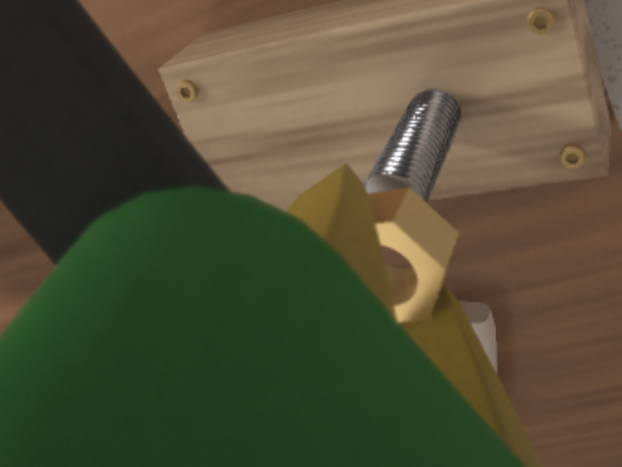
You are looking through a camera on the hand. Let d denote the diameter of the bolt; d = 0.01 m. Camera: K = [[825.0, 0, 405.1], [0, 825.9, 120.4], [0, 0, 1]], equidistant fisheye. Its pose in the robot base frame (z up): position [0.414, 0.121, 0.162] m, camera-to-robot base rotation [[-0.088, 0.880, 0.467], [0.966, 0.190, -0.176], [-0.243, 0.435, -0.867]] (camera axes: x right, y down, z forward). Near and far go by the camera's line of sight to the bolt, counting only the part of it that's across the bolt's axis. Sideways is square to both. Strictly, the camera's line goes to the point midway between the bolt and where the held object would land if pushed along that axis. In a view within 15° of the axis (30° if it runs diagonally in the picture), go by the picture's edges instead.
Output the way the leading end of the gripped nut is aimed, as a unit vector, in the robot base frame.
[-0.03, 0.02, -1.00]
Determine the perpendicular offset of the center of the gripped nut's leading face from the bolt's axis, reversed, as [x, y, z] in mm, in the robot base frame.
[-0.4, -3.0, 0.0]
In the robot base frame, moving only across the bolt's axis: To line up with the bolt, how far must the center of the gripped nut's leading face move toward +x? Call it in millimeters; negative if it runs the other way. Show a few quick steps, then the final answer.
Move to the right ≈ -3.0 mm, along [0.28, 0.96, 0.00]
Move further from the camera ≈ 0.4 mm, along [0.96, -0.28, 0.00]
x: -3.0 × 0.28 + 0.4 × 0.96 = -0.5 mm
Final answer: -0.5
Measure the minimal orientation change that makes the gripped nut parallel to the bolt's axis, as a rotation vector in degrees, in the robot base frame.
[-1, -2, 0]
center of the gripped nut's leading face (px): [397, 238]
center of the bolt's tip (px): [390, 203]
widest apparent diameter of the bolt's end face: 65 px
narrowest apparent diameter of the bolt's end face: 53 px
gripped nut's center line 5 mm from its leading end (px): [386, 260]
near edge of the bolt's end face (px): [401, 179]
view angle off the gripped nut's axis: 39 degrees
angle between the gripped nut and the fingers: 19 degrees
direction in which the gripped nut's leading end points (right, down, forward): [0.26, -0.46, 0.85]
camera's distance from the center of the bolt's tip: 12.2 cm
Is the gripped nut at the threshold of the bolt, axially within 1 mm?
no
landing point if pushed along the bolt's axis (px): [410, 210]
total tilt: 2 degrees
